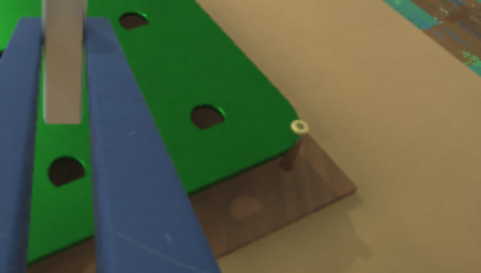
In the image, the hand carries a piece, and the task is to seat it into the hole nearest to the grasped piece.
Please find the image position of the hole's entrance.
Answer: (67, 171)

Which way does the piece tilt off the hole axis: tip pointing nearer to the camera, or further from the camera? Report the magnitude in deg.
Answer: nearer, 5.4°

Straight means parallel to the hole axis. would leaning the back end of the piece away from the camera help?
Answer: no

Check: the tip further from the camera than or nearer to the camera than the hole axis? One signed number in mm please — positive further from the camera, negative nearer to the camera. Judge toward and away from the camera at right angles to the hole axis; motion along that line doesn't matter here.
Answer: -4.5

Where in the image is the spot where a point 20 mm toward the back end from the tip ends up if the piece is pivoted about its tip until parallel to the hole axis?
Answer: (63, 70)

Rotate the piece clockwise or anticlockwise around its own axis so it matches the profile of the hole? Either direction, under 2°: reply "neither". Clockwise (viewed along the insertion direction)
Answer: anticlockwise

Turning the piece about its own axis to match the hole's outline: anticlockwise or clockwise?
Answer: anticlockwise

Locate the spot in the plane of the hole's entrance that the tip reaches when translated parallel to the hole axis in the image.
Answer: (62, 183)
